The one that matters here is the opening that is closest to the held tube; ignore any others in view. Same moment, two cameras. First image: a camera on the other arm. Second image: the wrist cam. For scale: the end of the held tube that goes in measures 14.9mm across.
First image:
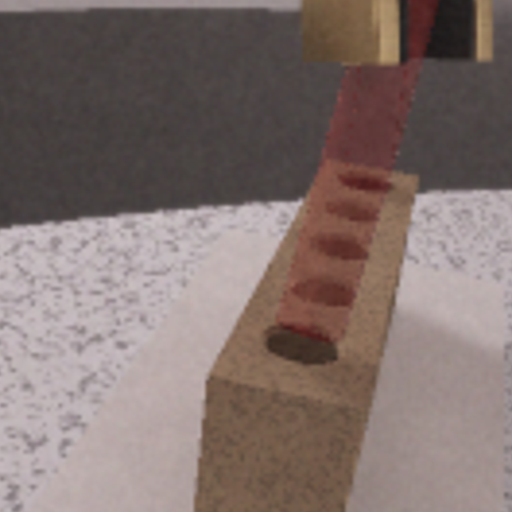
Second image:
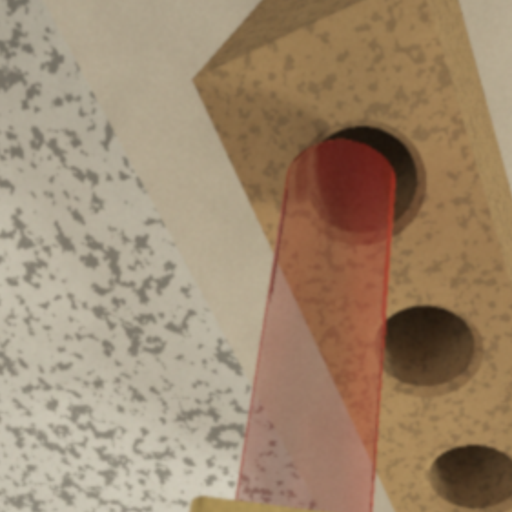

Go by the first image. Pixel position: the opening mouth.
[303, 342]
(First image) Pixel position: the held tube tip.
[307, 333]
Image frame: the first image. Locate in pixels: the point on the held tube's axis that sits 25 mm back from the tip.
[340, 220]
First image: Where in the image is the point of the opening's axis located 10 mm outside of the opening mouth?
[309, 301]
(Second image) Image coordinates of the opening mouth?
[359, 185]
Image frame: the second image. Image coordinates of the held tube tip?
[340, 178]
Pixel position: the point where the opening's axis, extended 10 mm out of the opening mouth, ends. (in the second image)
[351, 216]
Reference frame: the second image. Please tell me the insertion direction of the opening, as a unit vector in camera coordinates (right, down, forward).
[0.23, -0.63, 0.74]
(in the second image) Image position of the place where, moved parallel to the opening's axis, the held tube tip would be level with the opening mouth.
[344, 166]
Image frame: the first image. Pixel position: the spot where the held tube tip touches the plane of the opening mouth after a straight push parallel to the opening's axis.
[305, 350]
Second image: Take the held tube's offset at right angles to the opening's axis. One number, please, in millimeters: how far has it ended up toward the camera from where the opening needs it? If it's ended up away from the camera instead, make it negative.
+2.2 mm
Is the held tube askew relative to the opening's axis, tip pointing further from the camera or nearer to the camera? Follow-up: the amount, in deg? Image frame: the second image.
Nearer, 20°
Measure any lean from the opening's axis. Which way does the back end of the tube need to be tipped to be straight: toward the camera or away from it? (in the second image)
The back end needs to be tipped toward the camera.
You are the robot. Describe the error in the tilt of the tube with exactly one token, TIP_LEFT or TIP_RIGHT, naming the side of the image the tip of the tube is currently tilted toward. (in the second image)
TIP_LEFT
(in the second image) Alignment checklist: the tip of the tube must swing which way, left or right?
right
